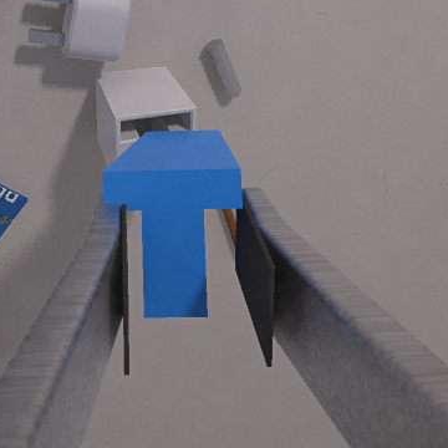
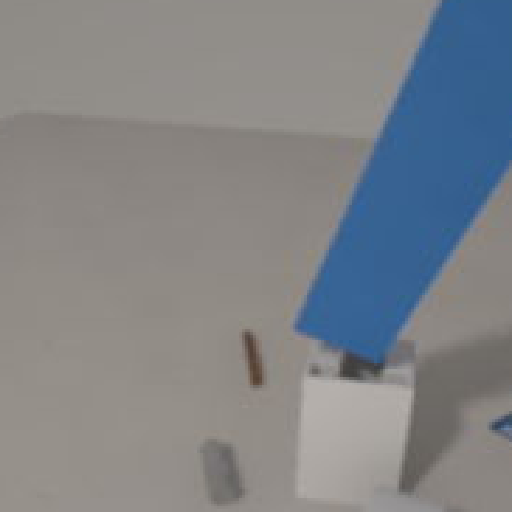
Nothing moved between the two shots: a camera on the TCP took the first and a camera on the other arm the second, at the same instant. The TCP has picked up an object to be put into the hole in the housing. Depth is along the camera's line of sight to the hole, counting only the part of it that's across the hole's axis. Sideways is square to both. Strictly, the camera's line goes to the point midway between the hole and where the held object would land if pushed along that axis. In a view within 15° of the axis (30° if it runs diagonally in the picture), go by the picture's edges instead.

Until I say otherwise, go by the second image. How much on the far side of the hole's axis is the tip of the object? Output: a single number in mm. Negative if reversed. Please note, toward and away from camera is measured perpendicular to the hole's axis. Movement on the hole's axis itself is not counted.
1.6

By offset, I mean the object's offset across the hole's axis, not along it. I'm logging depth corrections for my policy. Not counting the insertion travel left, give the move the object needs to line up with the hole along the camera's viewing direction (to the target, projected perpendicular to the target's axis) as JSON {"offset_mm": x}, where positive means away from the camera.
{"offset_mm": -1.6}

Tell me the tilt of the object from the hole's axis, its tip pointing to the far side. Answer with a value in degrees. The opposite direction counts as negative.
26

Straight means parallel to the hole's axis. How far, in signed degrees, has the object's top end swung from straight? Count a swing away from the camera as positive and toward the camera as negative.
-26°

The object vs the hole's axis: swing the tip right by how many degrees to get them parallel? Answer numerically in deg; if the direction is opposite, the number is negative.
16

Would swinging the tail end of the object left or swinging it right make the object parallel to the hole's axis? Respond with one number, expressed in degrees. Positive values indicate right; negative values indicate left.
-16
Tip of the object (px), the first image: [183, 168]
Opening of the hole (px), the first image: [156, 150]
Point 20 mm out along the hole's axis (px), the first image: [168, 172]
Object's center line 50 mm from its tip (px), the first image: [181, 186]
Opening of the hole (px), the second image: [362, 357]
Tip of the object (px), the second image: [345, 313]
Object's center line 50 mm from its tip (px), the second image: [397, 216]
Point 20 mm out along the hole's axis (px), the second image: [368, 309]
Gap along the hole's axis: 16.7 mm
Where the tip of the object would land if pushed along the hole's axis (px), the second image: [341, 354]
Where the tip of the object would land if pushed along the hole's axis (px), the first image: [173, 150]

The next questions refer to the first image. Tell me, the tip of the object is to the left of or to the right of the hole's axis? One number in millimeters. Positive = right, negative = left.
6.8

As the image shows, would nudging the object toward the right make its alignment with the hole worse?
Yes
